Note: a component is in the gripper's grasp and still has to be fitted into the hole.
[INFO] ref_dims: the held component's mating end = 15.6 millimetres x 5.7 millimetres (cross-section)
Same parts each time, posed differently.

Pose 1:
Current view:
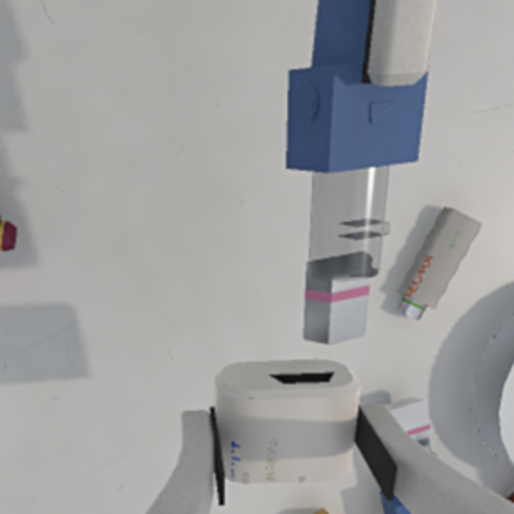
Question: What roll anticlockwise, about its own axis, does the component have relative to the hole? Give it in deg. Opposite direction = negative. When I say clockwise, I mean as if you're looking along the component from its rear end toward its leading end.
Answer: 26
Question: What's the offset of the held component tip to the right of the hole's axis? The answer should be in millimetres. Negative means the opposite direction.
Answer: 7
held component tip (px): (338, 337)
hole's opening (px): (303, 378)
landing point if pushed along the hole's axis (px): (334, 380)

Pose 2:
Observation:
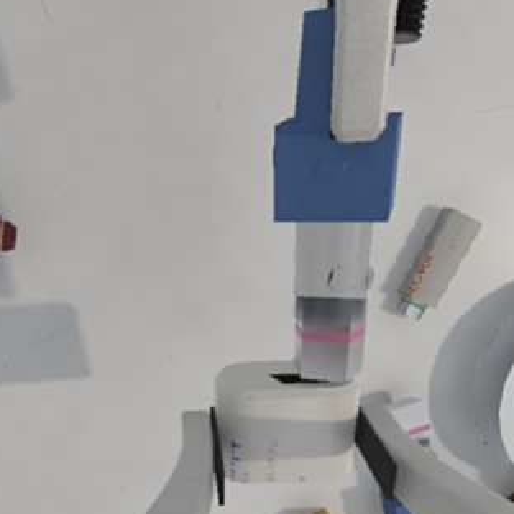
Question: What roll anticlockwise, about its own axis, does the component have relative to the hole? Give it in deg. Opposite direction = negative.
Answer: -21
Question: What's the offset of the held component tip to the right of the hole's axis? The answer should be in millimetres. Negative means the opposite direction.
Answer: 5
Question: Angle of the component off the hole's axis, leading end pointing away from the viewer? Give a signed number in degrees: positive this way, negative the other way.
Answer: 3
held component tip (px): (325, 375)
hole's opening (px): (303, 378)
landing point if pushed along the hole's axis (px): (324, 382)

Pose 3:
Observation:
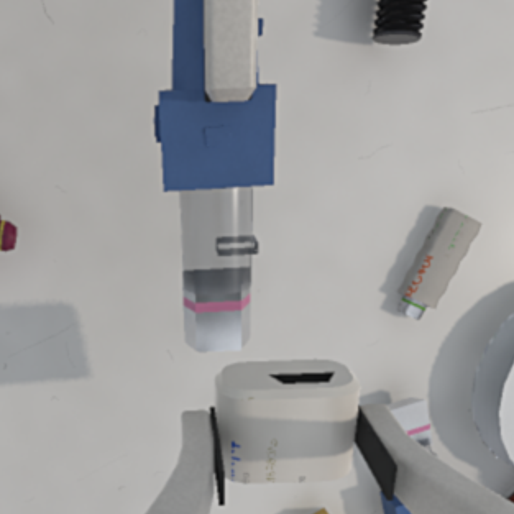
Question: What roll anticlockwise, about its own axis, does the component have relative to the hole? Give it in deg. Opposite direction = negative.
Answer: 0
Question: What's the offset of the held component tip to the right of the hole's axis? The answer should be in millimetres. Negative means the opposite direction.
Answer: -20
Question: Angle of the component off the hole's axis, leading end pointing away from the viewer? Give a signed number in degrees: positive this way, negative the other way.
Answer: 1
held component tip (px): (218, 346)
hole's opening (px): (303, 378)
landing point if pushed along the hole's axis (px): (218, 378)

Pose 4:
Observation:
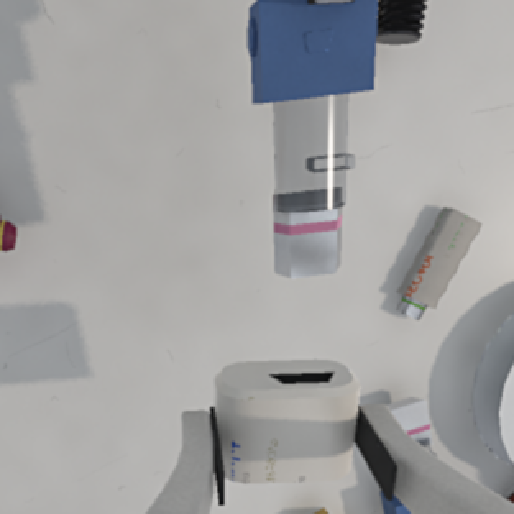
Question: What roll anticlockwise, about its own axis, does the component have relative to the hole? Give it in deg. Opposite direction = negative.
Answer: 2
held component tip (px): (310, 273)
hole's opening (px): (303, 378)
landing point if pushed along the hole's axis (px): (304, 366)

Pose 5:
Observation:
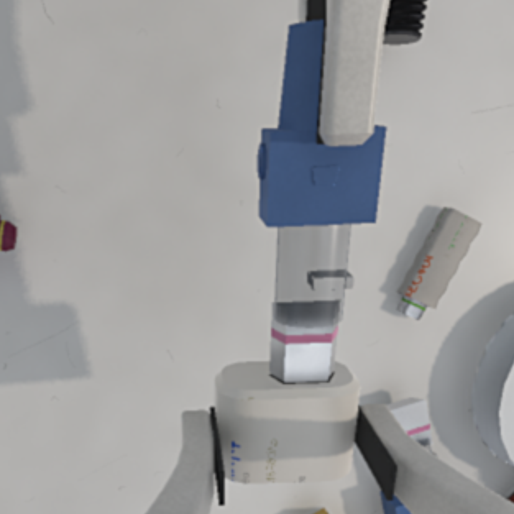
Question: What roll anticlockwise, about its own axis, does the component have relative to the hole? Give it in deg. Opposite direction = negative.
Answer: 0
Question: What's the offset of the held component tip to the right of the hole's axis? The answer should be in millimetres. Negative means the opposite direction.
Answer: 0
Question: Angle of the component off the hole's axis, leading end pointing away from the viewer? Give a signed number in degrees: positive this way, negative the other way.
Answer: 0
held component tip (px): (303, 377)
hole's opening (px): (303, 378)
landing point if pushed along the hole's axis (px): (303, 378)

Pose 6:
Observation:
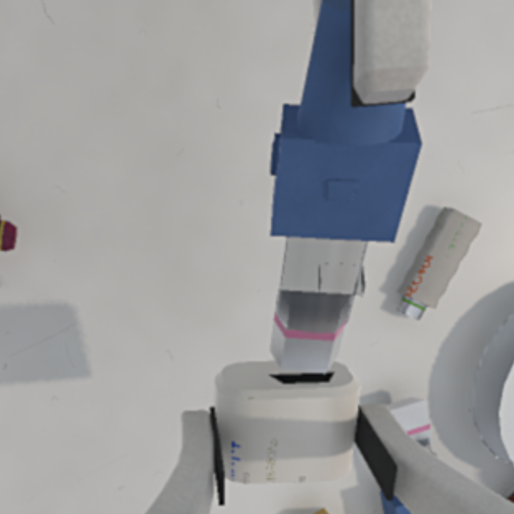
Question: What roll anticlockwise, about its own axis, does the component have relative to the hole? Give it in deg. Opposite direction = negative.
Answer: -9
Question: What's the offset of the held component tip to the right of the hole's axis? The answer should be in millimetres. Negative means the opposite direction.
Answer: 0
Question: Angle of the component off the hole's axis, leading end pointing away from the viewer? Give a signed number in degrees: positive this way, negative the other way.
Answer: 20
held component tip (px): (303, 363)
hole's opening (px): (303, 378)
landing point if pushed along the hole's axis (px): (301, 384)
